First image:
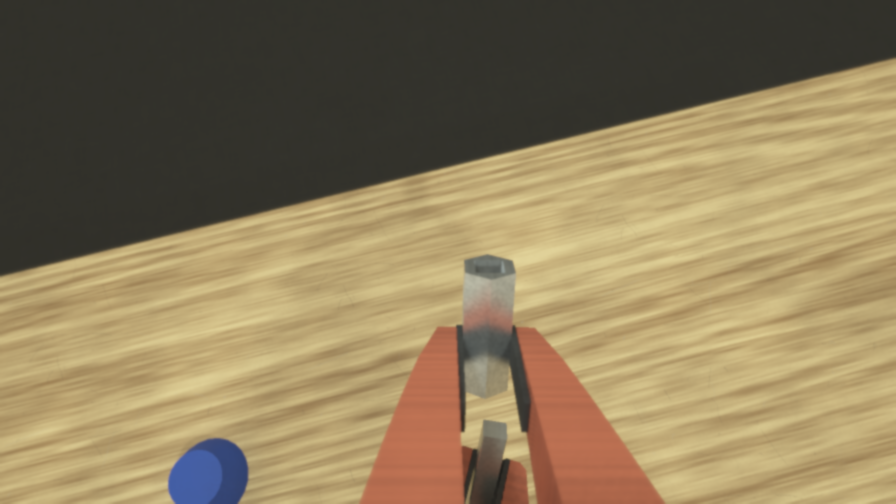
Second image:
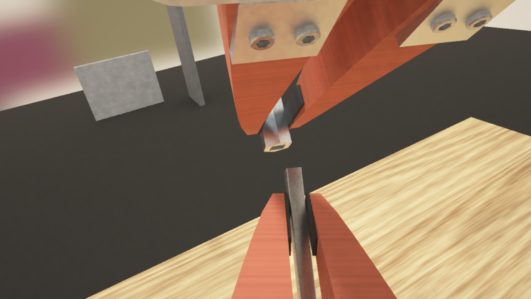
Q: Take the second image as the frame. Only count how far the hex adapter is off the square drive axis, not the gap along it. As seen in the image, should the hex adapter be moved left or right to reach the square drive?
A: Right
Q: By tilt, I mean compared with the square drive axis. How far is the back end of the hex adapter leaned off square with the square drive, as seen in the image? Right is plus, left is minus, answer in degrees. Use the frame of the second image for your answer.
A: -7°
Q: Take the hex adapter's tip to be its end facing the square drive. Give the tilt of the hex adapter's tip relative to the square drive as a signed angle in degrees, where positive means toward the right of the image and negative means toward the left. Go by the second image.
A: +7°
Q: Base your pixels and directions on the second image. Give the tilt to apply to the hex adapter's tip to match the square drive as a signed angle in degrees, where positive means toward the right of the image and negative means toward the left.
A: -7°
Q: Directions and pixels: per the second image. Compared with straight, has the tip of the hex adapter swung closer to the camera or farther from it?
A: farther
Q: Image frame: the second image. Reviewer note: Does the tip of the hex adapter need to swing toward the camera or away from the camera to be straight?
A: The tip needs to swing 3° toward the camera.
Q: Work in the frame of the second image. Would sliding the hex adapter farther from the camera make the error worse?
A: Yes
